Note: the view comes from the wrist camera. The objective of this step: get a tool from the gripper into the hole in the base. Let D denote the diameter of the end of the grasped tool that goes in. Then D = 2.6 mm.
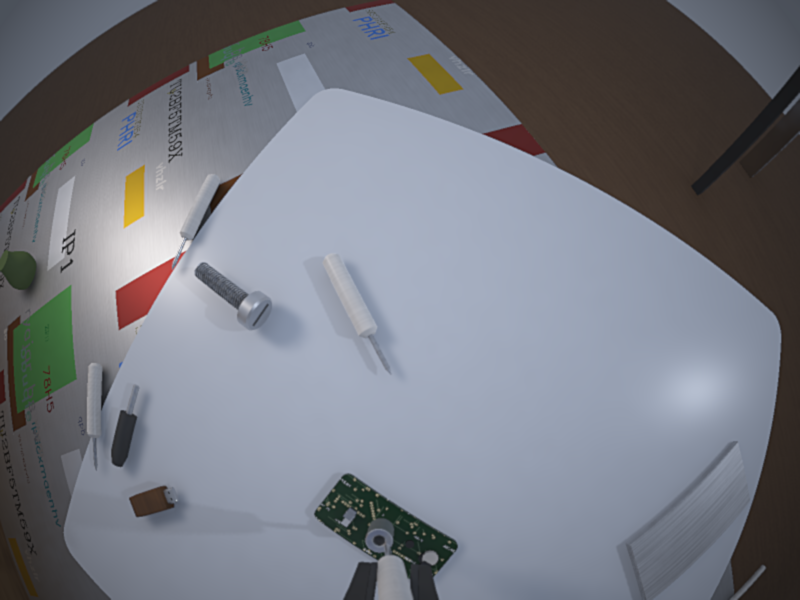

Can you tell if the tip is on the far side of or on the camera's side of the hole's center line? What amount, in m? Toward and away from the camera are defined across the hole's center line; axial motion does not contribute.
0.0003 m to the far side
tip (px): (386, 543)
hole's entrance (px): (379, 541)
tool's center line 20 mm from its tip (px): (389, 563)
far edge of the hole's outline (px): (378, 546)
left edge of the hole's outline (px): (372, 540)
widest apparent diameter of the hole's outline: 12 px
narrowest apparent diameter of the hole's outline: 10 px
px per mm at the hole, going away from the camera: 2.1
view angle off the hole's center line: 21.8°
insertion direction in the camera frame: [0.02, 0.32, 0.95]
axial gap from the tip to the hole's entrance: 0.0010 m
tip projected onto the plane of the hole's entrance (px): (386, 542)
